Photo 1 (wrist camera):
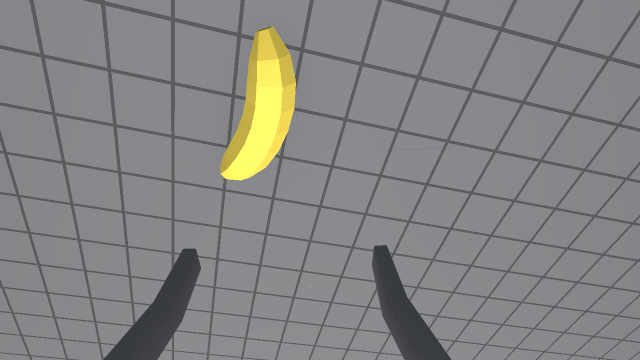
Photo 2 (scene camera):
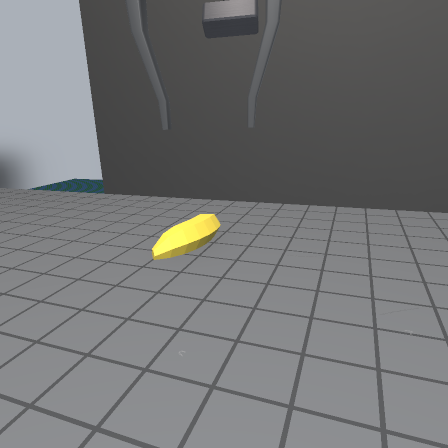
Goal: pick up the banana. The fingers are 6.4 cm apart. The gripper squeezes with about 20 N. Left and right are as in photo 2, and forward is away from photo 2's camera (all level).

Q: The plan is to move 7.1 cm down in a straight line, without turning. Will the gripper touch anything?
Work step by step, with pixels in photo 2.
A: Path of the gripper's tip: (208, 128) to (211, 212)
Height above the table: 10.5 cm to 3.4 cm
Nothing is in the way.
Answer: No
